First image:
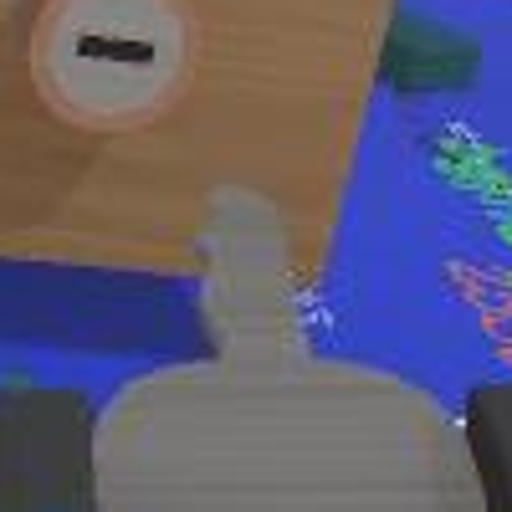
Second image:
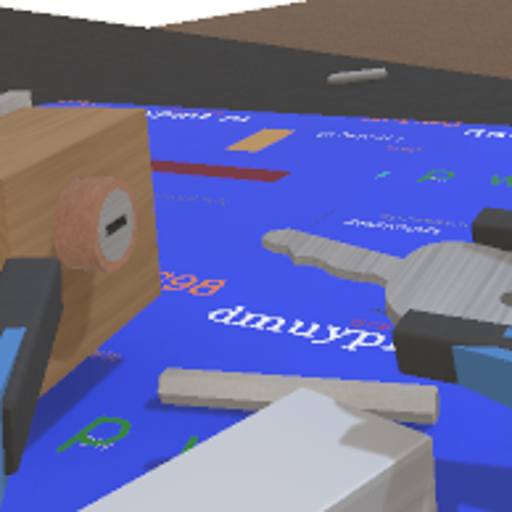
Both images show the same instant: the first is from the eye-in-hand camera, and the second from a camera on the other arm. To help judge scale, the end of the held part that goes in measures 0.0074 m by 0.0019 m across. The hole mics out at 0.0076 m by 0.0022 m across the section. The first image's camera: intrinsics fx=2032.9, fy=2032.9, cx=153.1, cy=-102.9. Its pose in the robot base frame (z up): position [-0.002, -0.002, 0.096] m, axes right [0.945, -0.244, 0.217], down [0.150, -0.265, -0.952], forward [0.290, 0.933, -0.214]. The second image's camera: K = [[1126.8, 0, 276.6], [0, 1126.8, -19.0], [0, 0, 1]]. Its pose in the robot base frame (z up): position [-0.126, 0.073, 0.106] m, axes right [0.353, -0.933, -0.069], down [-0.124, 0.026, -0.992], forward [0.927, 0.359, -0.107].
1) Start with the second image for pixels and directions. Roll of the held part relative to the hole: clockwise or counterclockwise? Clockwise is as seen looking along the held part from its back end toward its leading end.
Counterclockwise

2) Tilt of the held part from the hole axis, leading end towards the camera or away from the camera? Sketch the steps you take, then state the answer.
If it were straight, the held part would be seen about 69° from end-on
It's seen about 64° from end-on
Its back end leans 69 - 64 = 5° towards the camera, so its leading end points away from the camera
Final answer: Away

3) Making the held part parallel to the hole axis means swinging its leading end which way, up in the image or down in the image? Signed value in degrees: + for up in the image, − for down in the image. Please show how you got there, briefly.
Leading end at (265, 239)
30 mm back along its center line: (417, 281)
If it were straight, that would be at (426, 248)
The difference has a component of 32.4 px down in the image
At about 6.01 px/mm, that's 32.4 / 6.01 = 5.4 mm
Its back end leans asin(5.4 / 30) = 10° that way, so its leading end points up in the image
Final answer: -10

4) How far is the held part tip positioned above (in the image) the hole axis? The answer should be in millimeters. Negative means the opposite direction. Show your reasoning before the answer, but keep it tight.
Leading end at (265, 239), hole at (116, 225)
Gap along the axis ≈ 28.7 mm
Pushed straight in, it lands at (126, 230)
Its miss has a component of 5.3 px down in the image
Scale that way ≈ 5.4 px/mm
Offset = 5.3 / 5.4 = 1.0 mm
Final answer: -1.0

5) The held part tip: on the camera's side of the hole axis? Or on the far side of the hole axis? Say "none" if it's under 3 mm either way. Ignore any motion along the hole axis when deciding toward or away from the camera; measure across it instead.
Far side
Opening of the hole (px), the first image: (115, 49)
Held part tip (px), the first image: (226, 194)
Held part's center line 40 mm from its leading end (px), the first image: (286, 497)
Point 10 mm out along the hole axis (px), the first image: (140, 86)
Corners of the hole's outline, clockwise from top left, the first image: (80, 33), (155, 44), (150, 65), (75, 55)
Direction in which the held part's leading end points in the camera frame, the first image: [-0.07, -0.37, 0.93]
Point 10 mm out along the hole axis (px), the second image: (163, 227)
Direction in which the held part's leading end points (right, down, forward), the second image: [-0.87, -0.13, 0.48]
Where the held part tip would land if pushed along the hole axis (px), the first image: (144, 76)

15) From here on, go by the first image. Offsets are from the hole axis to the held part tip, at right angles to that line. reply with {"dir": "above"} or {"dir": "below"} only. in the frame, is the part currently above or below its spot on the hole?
{"dir": "below"}

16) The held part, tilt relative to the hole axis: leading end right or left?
Right

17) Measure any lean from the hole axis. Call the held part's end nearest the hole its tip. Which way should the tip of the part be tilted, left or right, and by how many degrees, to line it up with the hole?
Left, 10 degrees
